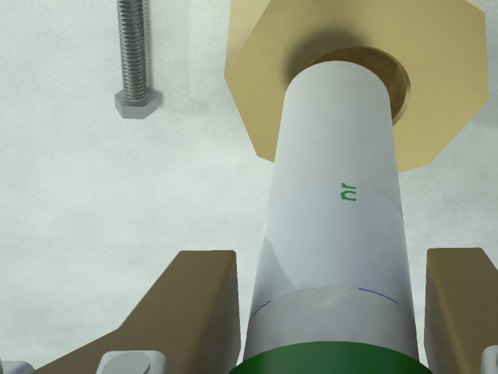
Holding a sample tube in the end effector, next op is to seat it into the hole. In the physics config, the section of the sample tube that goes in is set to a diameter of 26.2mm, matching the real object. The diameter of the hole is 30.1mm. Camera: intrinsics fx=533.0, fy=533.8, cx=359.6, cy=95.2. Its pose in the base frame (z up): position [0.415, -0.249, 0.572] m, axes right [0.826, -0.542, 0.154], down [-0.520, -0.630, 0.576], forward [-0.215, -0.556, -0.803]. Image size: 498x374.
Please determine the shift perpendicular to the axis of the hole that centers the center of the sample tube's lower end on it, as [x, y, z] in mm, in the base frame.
[1.6, -6.3, 0.0]
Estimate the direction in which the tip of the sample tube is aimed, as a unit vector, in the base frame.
[0.11, -0.08, -0.99]
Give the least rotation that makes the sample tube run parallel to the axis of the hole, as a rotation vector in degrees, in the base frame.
[4, 6, 0]
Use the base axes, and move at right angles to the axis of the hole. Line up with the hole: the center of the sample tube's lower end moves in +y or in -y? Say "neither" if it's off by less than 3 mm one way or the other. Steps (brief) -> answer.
Move right ≈ 4.0 mm, along [0.91, -0.41, 0.00]
Move away from the camera ≈ 5.1 mm, along [-0.41, -0.91, 0.00]
y: 4.0 × -0.41 + 5.1 × -0.91 = -6.3 mm
Final answer: -y
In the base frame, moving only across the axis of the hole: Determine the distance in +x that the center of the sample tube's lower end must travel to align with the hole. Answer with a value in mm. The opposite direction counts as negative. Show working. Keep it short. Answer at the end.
Move right ≈ 4.0 mm, along [0.91, -0.41, 0.00]
Move away from the camera ≈ 5.1 mm, along [-0.41, -0.91, 0.00]
x: 4.0 × 0.91 + 5.1 × -0.41 = 1.5 mm
Final answer: +1.5
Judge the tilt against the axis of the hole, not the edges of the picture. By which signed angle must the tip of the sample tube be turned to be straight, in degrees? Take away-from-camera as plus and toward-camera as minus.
-2°
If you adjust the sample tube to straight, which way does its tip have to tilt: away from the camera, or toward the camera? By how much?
Toward the camera, 2 degrees
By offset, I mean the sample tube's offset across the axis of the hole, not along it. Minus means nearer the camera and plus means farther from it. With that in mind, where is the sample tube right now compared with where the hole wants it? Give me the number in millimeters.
-5.1 mm
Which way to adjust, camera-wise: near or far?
Far.
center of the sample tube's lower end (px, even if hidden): (337, 103)
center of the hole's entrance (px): (352, 98)
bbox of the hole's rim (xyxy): [295, 49, 406, 141]
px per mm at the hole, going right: 3.7
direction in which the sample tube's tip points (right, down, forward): [-0.02, -0.58, 0.82]
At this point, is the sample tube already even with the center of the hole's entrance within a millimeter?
no
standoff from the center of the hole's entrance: 7.7 mm
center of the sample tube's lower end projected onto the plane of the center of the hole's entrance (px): (333, 86)
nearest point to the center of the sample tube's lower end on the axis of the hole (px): (356, 115)
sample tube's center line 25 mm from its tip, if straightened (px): (351, 172)
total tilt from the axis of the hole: 8 degrees
